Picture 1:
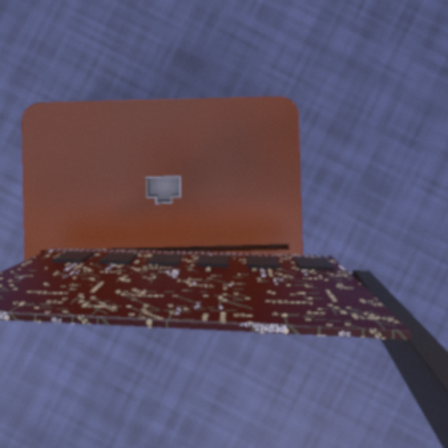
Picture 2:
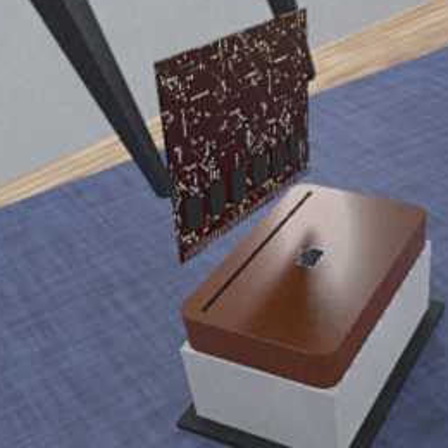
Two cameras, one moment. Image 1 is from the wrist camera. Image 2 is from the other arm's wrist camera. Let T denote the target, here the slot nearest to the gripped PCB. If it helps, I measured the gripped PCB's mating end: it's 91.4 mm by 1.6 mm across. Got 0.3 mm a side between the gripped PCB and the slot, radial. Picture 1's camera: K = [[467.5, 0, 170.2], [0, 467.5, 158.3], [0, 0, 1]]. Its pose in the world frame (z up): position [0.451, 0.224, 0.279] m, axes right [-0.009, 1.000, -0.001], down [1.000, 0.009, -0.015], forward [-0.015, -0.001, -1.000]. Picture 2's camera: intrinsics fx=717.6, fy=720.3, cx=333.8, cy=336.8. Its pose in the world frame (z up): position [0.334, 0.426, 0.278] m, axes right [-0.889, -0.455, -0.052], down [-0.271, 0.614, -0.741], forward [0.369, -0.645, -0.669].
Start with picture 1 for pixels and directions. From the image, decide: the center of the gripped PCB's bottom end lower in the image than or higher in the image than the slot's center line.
higher
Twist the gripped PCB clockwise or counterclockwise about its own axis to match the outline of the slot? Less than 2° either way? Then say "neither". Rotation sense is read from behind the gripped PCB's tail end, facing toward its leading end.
neither
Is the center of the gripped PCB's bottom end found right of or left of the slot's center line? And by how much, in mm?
right, 7.1 mm
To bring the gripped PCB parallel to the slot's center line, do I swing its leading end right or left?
left
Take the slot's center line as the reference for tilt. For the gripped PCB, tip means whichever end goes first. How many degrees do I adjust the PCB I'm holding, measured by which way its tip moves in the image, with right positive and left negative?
-8°
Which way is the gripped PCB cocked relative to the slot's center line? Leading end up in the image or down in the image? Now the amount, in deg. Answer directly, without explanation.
0°
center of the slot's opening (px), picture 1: (165, 250)
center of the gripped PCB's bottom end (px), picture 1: (185, 253)
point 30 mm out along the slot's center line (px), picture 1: (163, 267)
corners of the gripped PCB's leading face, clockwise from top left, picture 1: (58, 248), (323, 254), (323, 260), (58, 252)
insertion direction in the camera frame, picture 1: [0.00, 0.02, 1.00]
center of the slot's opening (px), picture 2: (262, 245)
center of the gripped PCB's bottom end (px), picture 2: (252, 213)
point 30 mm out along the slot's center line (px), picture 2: (253, 181)
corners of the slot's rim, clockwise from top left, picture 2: (307, 192), (311, 193), (207, 309), (202, 308)
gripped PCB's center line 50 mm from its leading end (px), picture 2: (243, 83)
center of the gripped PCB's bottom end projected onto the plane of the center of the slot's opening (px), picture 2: (258, 255)
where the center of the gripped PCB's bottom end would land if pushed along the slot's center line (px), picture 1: (184, 243)
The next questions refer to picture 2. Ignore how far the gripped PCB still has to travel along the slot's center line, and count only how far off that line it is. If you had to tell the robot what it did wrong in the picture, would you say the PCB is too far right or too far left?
I'd say it's too far left.
